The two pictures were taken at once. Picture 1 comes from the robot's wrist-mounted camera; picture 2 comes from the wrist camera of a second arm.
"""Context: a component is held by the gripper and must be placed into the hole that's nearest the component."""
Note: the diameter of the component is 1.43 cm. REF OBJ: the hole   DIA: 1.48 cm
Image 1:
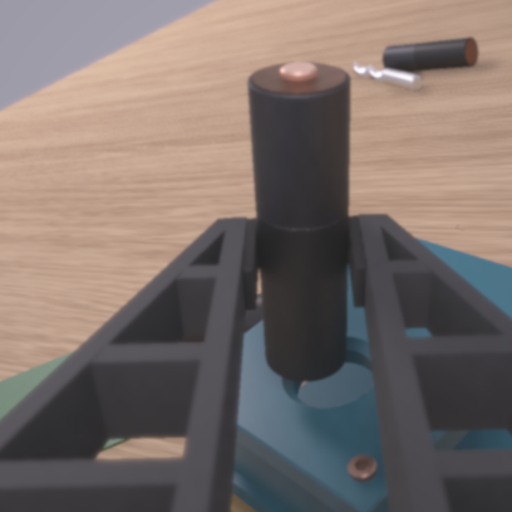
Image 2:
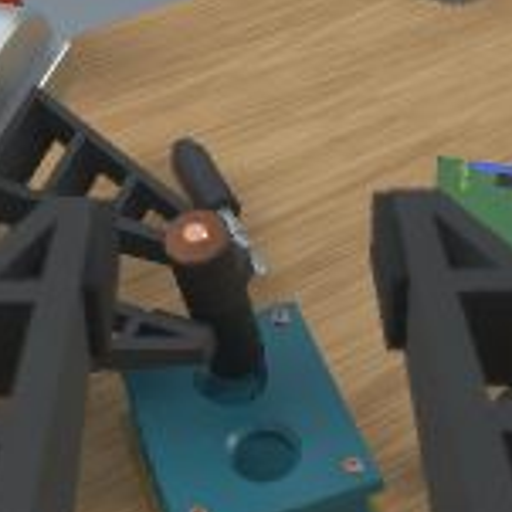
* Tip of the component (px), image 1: [306, 355]
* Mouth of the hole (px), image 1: [331, 370]
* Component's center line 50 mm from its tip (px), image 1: [299, 76]
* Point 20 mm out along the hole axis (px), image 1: [307, 280]
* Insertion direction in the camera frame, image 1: [0.22, 0.82, 0.52]
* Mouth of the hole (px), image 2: [230, 377]
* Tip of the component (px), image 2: [235, 354]
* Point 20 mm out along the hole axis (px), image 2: [223, 322]
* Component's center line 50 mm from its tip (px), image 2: [195, 235]
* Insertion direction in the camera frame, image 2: [0.08, 0.71, 0.70]
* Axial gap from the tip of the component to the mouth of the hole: 4.4 mm
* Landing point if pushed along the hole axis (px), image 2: [237, 366]
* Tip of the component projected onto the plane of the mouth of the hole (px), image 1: [311, 373]
